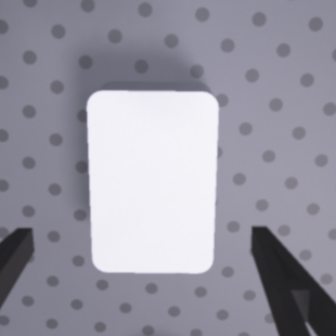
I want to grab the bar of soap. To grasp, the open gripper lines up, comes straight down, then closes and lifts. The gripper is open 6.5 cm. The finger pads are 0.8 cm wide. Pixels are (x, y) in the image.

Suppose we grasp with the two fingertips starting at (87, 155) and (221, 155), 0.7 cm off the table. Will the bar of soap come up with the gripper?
Yes
